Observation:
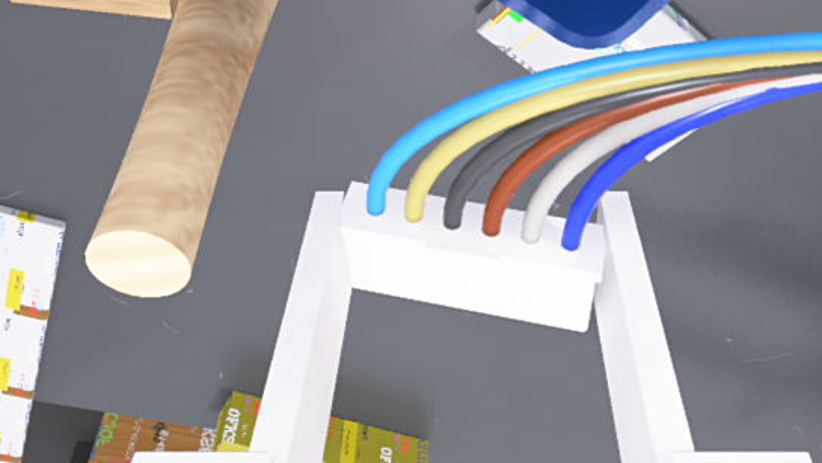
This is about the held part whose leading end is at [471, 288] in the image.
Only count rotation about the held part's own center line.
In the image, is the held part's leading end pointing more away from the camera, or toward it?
Away

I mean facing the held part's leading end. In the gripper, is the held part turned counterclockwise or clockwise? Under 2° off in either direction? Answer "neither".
Counterclockwise

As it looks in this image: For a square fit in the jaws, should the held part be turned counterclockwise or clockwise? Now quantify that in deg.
13° counterclockwise

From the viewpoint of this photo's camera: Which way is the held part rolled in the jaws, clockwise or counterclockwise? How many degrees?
13° clockwise
